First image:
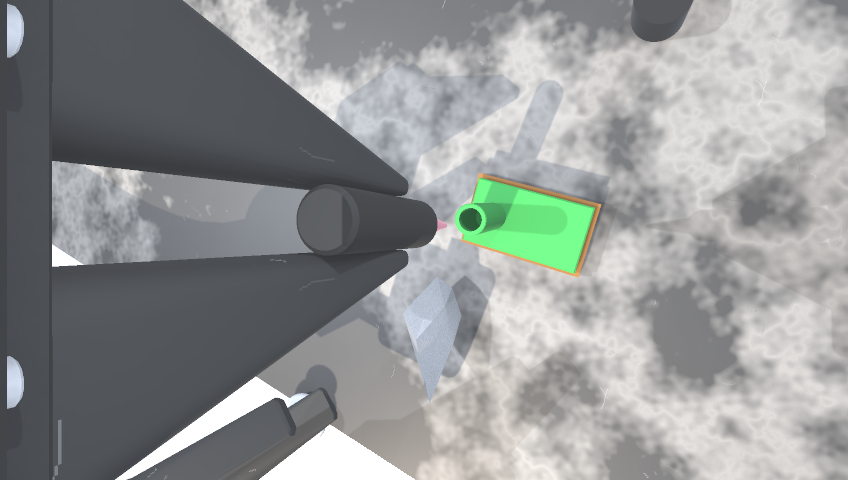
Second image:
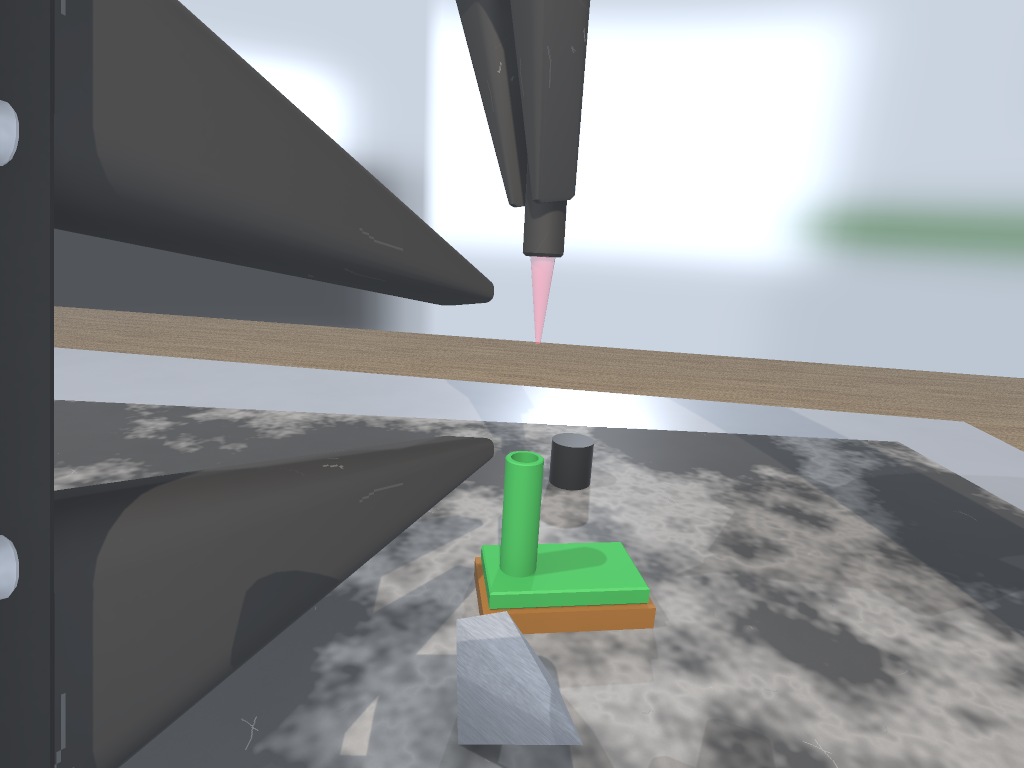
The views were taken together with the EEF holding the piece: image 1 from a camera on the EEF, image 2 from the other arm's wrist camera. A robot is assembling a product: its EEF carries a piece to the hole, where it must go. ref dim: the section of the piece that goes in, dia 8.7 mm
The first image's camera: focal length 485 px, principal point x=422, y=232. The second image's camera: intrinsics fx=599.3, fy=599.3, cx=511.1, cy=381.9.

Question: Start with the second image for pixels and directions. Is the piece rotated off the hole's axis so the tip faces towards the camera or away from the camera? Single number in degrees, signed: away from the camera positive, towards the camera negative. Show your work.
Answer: If it were straight, the piece would be seen about 79° from end-on
It's seen about 83° from end-on
Its back end leans 83 - 79 = 4° away from the camera, so its tip points towards the camera
Answer: -4
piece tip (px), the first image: x=444, y=225
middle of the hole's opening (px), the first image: x=470, y=219
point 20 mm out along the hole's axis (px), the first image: x=457, y=221
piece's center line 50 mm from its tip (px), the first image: x=389, y=222
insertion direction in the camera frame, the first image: [0.35, -0.06, 0.94]
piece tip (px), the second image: x=538, y=343
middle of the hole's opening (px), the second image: x=524, y=457
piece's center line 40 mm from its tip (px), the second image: x=544, y=227
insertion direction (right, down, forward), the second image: [-0.05, 0.97, 0.25]
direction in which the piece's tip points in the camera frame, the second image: [-0.05, 0.98, 0.19]
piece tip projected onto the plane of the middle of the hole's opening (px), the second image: x=530, y=457
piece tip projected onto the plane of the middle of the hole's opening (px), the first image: x=474, y=220

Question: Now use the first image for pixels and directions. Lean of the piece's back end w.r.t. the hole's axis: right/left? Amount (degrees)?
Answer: right, 1°
